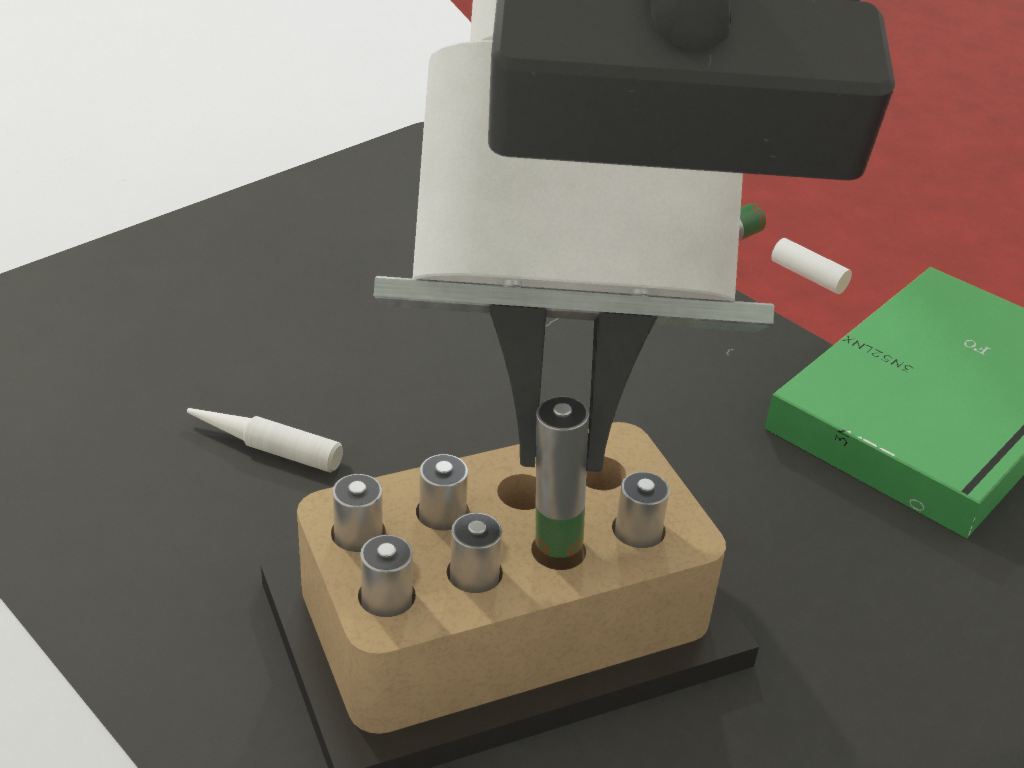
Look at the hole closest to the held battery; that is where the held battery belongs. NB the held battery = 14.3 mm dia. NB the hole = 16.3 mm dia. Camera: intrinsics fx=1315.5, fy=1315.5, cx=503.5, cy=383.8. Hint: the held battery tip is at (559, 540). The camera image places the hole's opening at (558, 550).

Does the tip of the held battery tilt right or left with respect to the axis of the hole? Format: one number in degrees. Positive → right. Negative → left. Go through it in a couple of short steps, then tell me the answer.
Tip at (559, 540)
50 mm back along its center line: (562, 412)
If it were straight, that would be at (573, 410)
The difference has a component of 10.9 px left
At about 3.68 px/mm, that's 10.9 / 3.68 = 3.0 mm
Its top leans asin(3.0 / 50) = 3° that way, so its tip points right
So: 3

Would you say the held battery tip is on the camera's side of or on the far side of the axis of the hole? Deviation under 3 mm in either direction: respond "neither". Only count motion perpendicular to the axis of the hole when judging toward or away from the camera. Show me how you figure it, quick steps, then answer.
Tip at (559, 540), hole at (558, 550)
Gap along the axis ≈ 2.4 mm
Pushed straight in, it lands at (558, 546)
Its miss has a component of 3.4 px away from the camera
Scale that way ≈ 2.4 px/mm
Offset = 3.4 / 2.4 = 1.4 mm
So: neither

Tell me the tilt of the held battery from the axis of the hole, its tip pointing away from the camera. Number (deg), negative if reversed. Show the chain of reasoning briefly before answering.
If it were straight, the held battery would be seen about 45° from end-on
It's seen about 44° from end-on
Its top leans 45 - 44 = 1° towards the camera, so its tip points away from the camera
So: 1

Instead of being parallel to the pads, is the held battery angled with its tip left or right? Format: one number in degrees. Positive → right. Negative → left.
3

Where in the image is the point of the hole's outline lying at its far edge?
(560, 530)

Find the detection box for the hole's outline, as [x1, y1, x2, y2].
[531, 530, 586, 570]

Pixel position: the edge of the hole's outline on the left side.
(531, 546)

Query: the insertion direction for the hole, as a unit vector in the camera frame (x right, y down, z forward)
[-0.05, 0.78, 0.62]

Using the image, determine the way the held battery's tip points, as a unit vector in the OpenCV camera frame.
[0.01, 0.78, 0.63]

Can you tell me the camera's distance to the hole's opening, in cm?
39.3 cm

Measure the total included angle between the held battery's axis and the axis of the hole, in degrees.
4°
